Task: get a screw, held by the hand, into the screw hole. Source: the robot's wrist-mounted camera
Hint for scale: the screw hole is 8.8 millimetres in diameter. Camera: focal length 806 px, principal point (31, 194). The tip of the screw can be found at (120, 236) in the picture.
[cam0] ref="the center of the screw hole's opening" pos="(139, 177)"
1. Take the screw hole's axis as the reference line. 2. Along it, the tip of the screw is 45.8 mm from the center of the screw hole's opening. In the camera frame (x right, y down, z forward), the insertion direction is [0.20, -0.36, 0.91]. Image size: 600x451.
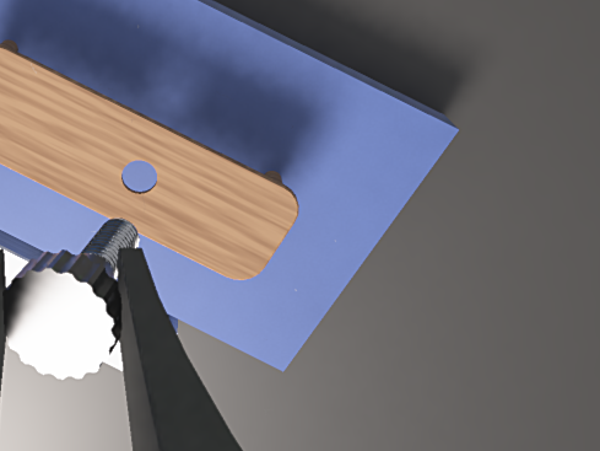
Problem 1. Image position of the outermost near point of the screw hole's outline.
(143, 160)
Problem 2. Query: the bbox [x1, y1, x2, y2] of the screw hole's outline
[121, 160, 157, 193]
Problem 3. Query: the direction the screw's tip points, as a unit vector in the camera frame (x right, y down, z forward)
[0.38, -0.35, 0.86]
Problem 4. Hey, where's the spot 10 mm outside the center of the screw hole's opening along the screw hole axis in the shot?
(136, 191)
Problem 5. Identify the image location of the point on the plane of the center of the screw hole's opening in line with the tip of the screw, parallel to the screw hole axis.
(138, 158)
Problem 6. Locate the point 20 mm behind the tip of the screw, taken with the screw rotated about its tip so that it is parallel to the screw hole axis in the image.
(108, 284)
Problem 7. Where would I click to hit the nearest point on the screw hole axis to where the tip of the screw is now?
(121, 258)
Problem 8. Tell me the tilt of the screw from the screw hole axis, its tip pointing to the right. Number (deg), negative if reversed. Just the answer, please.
10.7
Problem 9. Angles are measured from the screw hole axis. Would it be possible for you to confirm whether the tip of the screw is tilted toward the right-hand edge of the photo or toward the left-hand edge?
It is tilted toward the right-hand edge.
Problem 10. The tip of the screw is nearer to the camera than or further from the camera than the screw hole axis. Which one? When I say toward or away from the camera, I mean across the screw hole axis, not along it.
Nearer
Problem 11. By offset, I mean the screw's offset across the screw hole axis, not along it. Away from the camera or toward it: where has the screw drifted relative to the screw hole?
Toward it
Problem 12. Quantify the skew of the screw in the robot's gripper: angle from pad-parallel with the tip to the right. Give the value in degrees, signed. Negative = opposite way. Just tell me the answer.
20.8
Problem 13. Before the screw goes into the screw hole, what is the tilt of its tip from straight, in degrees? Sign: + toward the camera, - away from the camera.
+2.2°
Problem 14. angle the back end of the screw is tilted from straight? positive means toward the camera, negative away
-2.2°
